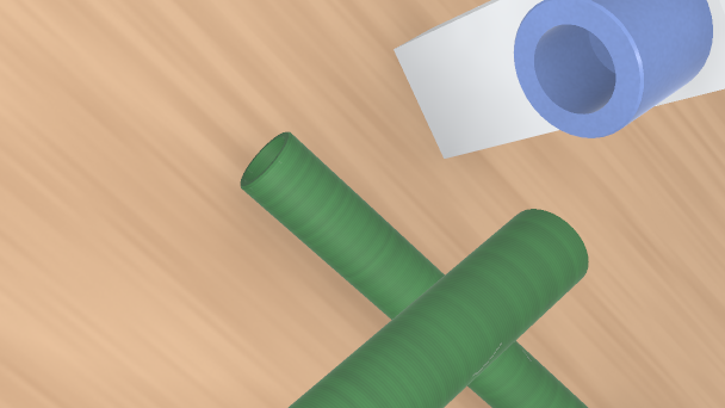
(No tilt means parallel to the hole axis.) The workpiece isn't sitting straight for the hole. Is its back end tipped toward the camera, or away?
Toward
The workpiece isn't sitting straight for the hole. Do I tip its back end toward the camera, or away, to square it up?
Away
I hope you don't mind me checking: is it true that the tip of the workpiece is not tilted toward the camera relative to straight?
Yes
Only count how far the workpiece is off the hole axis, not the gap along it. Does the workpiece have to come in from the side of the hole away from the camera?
Yes
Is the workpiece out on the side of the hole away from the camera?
Yes
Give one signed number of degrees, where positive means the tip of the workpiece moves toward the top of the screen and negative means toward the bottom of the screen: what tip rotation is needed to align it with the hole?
-4
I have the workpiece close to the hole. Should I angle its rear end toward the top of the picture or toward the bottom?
Top
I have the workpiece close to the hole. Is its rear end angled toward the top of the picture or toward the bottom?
Bottom
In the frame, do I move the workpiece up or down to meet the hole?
up
